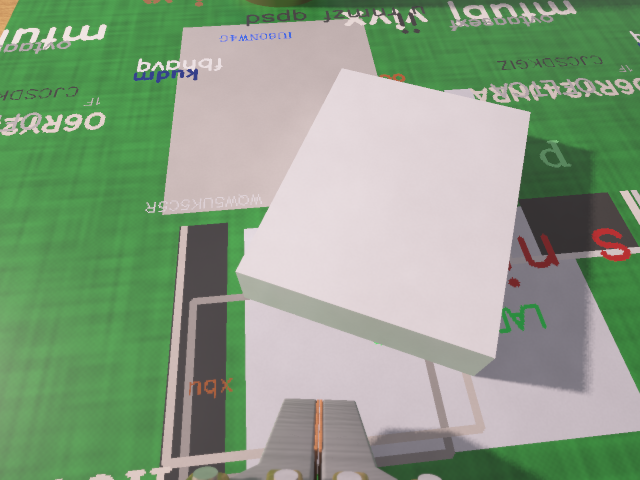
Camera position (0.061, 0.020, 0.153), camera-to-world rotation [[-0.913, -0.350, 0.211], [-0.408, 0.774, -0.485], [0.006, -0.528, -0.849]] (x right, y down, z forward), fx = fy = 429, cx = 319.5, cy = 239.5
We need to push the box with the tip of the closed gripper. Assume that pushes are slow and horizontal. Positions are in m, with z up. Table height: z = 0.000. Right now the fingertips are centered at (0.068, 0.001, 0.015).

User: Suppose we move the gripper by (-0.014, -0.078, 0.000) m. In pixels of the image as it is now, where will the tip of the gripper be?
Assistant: (435, 241)

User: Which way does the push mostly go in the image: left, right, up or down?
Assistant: up

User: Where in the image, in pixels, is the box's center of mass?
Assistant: (397, 198)

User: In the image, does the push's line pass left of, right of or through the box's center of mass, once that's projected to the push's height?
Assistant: Right of it

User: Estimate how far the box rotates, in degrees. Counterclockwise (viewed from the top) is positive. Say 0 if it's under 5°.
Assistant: 21
